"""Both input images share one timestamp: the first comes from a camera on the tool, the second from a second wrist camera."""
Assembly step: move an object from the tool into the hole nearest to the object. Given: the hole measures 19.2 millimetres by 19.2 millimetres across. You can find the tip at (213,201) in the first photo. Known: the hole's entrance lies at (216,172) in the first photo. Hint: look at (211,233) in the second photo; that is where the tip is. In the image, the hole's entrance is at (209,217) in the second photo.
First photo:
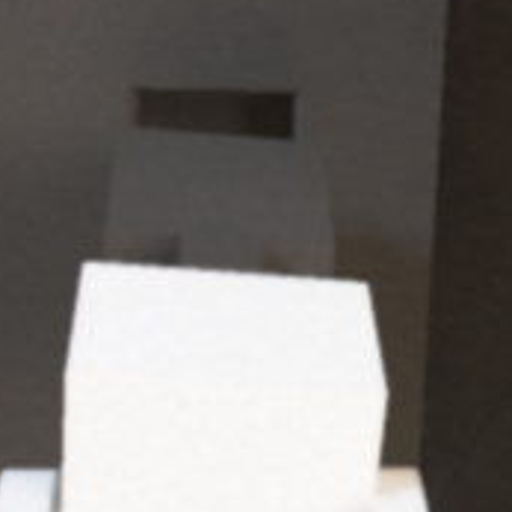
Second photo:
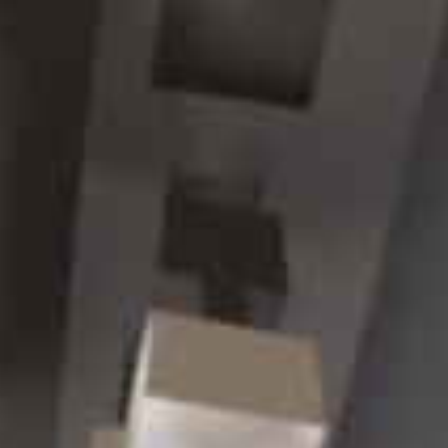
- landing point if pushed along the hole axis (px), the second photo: (211,215)
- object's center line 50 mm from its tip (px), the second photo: (208,370)
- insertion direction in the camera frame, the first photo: [-0.08, -0.50, 0.86]
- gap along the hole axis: 8.7 mm
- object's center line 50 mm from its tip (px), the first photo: (212,385)
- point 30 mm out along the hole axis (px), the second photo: (206,287)
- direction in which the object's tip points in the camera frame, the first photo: [-0.08, -0.50, 0.86]
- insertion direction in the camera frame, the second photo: [-0.06, -0.63, 0.77]
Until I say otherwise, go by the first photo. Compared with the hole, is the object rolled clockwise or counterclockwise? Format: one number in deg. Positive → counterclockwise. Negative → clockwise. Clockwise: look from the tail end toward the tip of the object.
-4
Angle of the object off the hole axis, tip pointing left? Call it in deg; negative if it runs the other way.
0
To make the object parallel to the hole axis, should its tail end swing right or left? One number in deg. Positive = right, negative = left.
0
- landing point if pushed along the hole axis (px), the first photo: (212,176)
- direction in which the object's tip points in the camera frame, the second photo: [-0.07, -0.63, 0.77]
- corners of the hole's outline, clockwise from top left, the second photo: (169,169), (262,182), (246,263), (157,251)
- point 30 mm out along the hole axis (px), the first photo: (217,265)
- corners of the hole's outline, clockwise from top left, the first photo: (136,94), (295,97), (292,245), (140,244)
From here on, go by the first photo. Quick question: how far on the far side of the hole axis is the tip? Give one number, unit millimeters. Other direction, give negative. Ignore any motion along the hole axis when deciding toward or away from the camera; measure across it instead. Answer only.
0.6
